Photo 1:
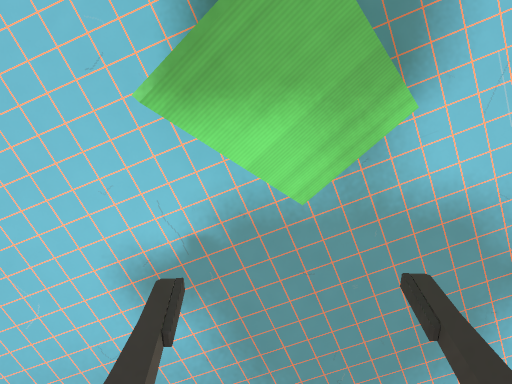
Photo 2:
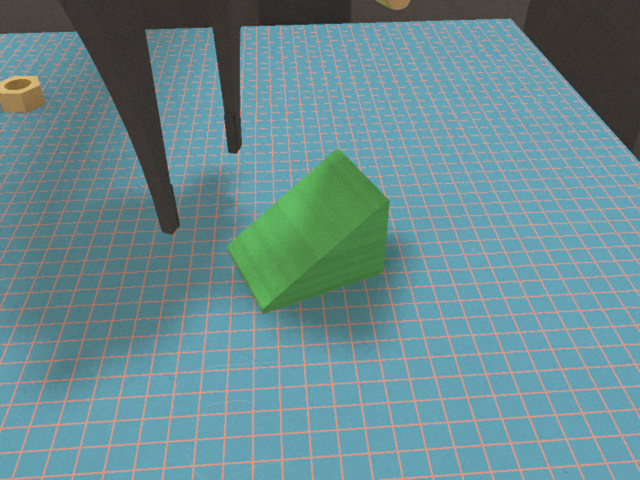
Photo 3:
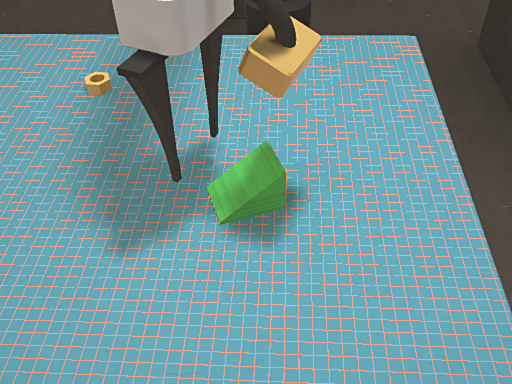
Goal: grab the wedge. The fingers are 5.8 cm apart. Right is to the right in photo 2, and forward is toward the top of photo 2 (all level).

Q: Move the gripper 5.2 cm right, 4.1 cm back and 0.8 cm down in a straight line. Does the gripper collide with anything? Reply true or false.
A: true
